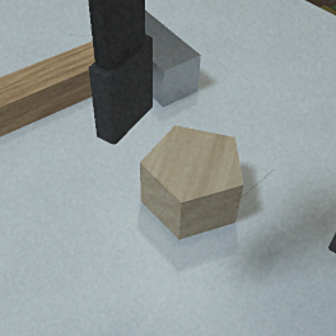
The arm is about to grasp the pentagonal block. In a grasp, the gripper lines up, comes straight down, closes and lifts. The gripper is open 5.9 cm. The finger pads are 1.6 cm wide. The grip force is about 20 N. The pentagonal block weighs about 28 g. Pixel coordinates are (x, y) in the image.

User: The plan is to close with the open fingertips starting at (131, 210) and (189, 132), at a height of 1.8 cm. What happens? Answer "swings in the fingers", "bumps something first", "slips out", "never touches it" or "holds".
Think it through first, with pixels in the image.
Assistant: Way in: clear.
The fingers overlap it by 1.1 cm from their tips.
Width at the pads: 3.8 cm
Once gripped, the pads press on it about 20° from head-on.
Weight: about 28 g
Center of mass: (193, 181), 1.6 cm horizontally from the middle of where it's gripped
The pads can hold that.
Answer: holds
